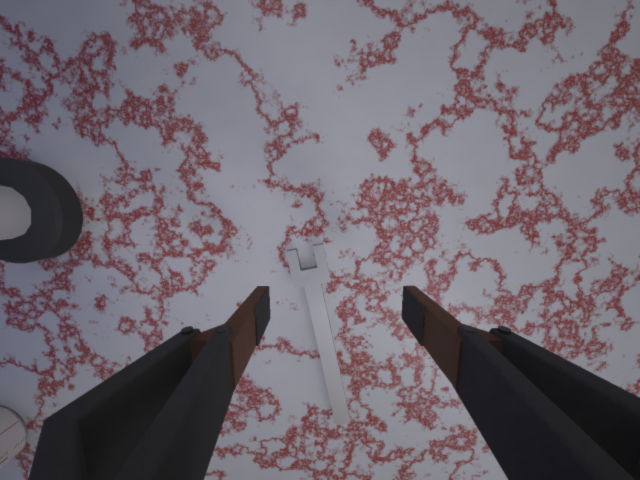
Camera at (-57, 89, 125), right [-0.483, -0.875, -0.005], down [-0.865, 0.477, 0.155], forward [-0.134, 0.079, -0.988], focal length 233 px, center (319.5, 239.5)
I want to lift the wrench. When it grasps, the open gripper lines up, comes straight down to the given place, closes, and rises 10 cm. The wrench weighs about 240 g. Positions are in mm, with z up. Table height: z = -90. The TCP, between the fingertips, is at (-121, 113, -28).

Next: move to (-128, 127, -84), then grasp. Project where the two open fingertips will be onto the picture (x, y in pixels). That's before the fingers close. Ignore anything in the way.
(273, 290) and (370, 290)

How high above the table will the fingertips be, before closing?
6 mm

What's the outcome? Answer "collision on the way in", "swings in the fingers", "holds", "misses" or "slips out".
holds

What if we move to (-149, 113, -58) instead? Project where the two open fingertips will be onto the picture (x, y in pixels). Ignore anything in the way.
(295, 315) and (404, 315)

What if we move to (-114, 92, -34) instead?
(292, 276) and (421, 276)
